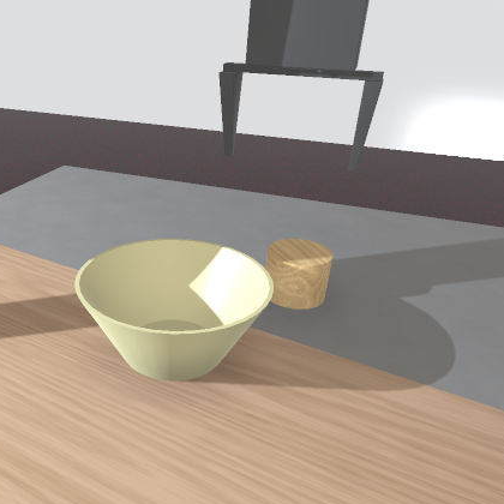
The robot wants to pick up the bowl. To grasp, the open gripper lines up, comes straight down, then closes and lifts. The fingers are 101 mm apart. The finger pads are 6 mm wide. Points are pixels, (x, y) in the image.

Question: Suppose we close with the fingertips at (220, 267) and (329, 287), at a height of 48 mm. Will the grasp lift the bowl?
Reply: No
